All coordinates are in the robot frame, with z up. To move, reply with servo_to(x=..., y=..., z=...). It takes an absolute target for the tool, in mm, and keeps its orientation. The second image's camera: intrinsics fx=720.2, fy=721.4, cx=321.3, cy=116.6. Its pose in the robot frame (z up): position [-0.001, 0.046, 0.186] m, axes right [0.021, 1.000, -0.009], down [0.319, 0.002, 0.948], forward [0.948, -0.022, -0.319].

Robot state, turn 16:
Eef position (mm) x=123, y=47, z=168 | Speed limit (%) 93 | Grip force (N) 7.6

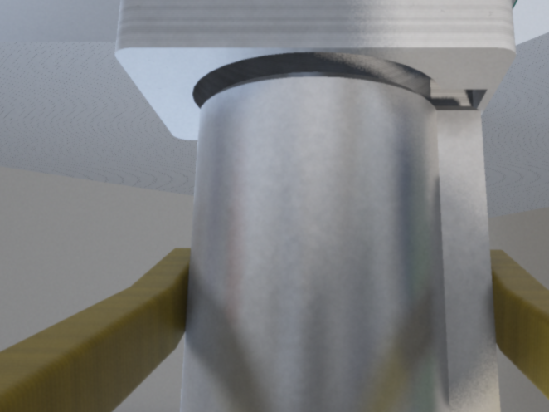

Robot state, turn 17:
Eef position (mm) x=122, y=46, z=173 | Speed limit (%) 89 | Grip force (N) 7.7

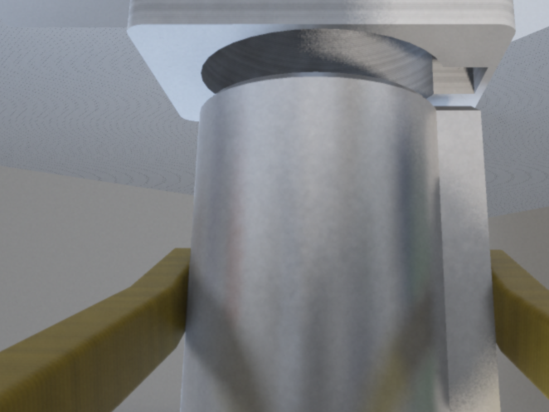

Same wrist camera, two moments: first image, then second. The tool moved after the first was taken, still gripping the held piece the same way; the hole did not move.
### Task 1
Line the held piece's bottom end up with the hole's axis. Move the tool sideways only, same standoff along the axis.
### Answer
servo_to(x=123, y=47, z=173)
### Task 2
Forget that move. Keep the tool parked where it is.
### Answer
servo_to(x=122, y=46, z=173)
